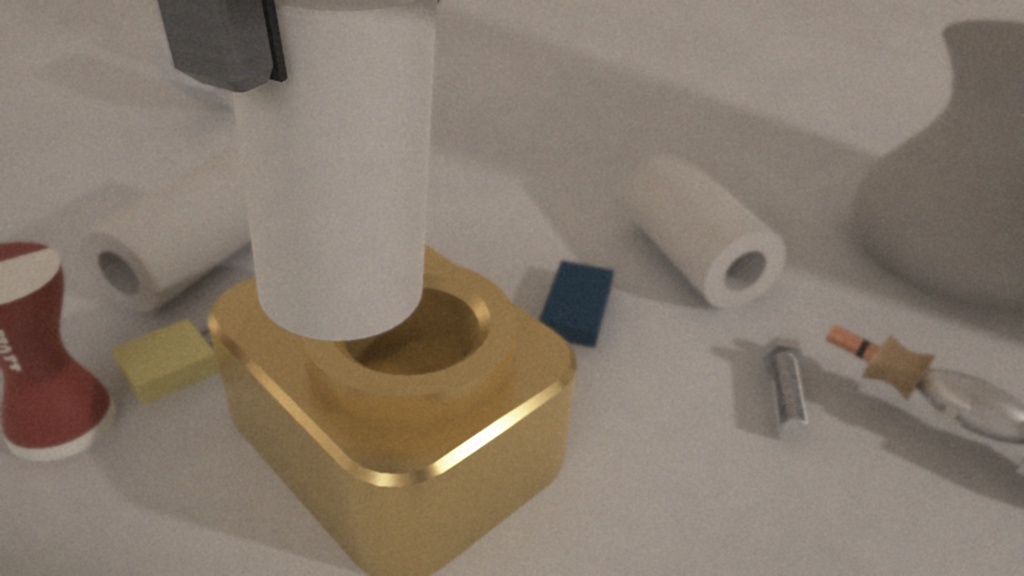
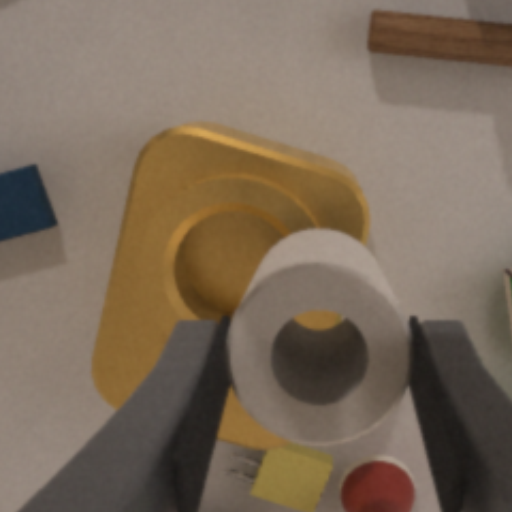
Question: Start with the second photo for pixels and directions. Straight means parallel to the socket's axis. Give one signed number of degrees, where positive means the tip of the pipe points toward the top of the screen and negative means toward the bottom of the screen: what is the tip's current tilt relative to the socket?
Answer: -4
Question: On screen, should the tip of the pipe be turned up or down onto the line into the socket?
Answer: up
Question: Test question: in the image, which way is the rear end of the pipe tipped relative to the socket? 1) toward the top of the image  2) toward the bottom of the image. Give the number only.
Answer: 1
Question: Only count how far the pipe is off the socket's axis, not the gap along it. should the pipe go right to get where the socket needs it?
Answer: no
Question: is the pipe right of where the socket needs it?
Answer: yes
